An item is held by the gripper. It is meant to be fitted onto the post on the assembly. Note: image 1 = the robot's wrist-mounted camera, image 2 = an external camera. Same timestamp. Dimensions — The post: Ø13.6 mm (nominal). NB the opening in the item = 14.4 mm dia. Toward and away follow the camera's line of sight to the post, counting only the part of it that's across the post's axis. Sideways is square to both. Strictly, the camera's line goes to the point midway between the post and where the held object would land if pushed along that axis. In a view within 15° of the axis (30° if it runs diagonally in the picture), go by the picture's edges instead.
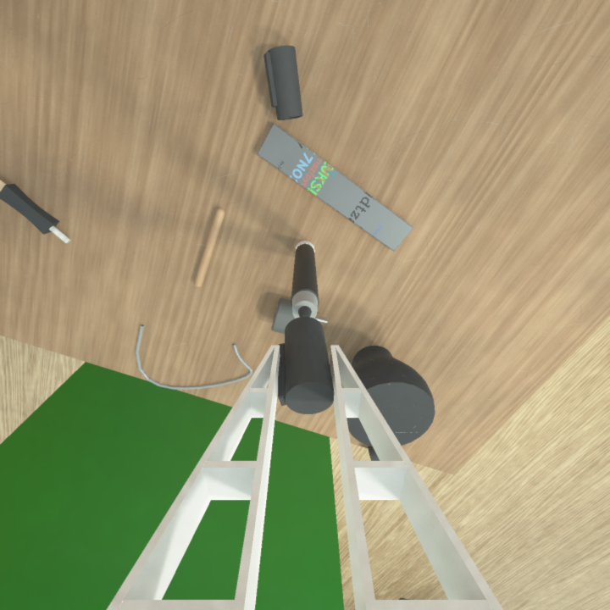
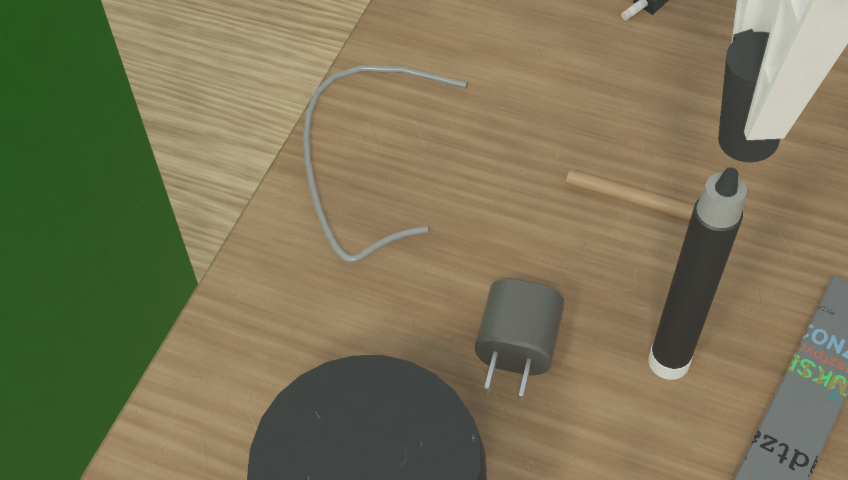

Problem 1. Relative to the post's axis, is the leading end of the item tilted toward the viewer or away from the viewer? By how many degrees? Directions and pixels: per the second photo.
Away, 7 degrees

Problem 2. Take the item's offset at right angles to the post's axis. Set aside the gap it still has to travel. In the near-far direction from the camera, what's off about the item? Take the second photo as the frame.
It's too far from the camera.

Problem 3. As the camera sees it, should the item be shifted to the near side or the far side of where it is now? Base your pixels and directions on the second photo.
the near side

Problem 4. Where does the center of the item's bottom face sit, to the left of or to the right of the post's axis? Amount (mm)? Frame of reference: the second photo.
Right, 2 mm

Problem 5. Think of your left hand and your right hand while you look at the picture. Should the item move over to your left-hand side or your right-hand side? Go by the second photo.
It should move over to the left-hand side.

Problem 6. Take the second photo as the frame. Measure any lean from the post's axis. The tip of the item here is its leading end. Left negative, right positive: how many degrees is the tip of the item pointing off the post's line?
6°

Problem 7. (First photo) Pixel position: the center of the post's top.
(304, 319)

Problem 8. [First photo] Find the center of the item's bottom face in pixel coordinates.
(304, 331)

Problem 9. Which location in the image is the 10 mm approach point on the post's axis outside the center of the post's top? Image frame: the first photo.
(304, 329)

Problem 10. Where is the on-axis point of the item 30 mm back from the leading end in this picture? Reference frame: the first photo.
(308, 385)

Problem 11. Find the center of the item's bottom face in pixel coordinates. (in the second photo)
(748, 138)

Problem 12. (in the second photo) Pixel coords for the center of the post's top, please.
(731, 172)

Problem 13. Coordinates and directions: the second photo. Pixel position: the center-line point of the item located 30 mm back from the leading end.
(758, 70)

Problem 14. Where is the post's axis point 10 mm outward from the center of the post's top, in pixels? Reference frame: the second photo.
(738, 150)

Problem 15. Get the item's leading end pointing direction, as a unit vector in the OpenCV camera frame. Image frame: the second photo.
[0.17, 0.52, 0.84]

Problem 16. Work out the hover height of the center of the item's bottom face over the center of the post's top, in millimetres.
15 mm

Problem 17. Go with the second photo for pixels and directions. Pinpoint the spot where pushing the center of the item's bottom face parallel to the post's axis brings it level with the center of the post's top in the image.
(737, 171)

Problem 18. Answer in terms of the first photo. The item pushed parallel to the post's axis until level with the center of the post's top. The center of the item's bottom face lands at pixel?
(304, 315)
